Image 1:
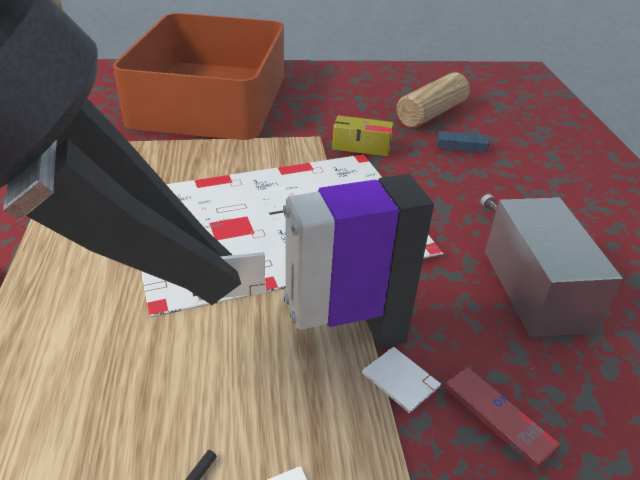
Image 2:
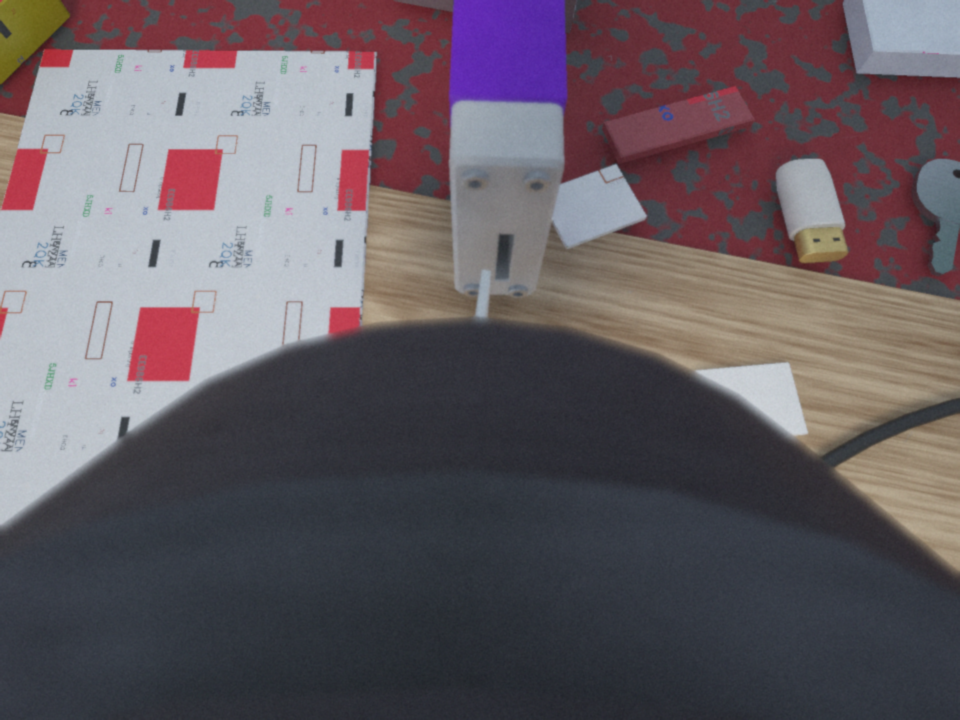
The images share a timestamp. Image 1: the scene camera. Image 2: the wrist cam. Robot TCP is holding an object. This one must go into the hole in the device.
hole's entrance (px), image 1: [292, 283]
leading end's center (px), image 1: [264, 273]
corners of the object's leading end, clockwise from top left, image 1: [264, 252], [264, 255], [265, 293], [264, 290]
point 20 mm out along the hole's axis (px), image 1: [251, 290]
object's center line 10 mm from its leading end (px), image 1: [243, 275]
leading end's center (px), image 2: [485, 291]
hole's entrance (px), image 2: [504, 259]
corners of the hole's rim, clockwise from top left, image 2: [498, 234], [514, 234], [508, 280], [494, 280]
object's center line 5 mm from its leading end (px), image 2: [482, 309]
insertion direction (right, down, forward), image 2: [0.02, -0.94, 0.33]
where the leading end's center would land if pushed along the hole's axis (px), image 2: [486, 249]
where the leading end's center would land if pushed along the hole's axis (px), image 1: [289, 268]
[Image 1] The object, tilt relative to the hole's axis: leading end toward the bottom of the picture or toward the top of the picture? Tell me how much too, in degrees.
down, 4 deg
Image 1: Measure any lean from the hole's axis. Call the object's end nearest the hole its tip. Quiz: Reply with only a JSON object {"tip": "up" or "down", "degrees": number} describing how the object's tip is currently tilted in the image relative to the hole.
{"tip": "down", "degrees": 4}
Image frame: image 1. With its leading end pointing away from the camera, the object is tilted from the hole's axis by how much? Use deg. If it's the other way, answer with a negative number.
-4
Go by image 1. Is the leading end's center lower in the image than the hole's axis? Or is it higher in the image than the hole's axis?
higher
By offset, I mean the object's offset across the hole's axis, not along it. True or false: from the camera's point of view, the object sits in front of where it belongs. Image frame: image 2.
True
